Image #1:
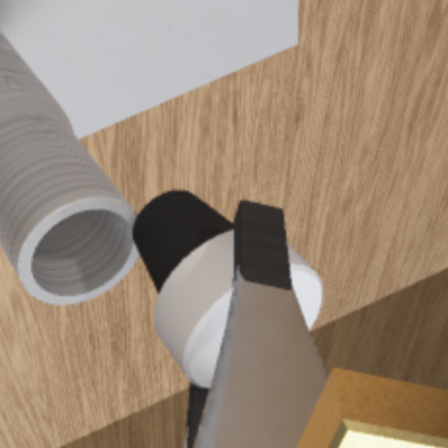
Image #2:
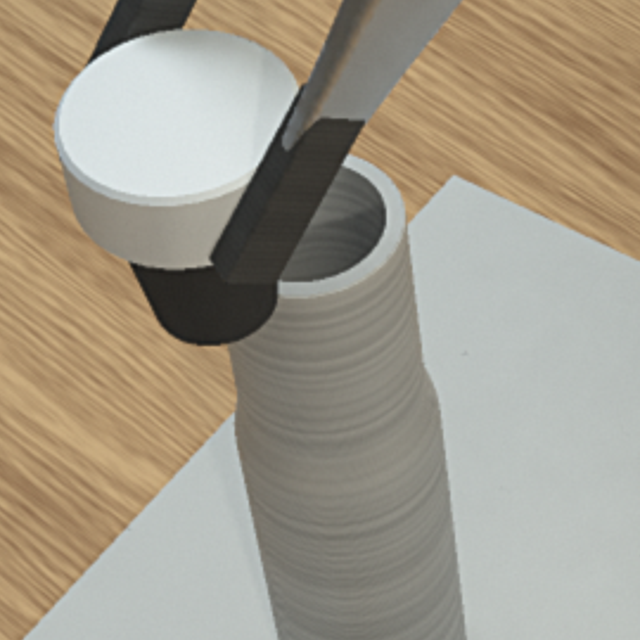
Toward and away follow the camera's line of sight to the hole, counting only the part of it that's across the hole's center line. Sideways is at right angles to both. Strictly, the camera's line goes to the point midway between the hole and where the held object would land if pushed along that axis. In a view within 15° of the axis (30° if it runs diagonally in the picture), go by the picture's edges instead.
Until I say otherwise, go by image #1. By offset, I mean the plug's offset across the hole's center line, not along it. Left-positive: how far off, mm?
-23.1 mm

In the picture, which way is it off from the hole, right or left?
right
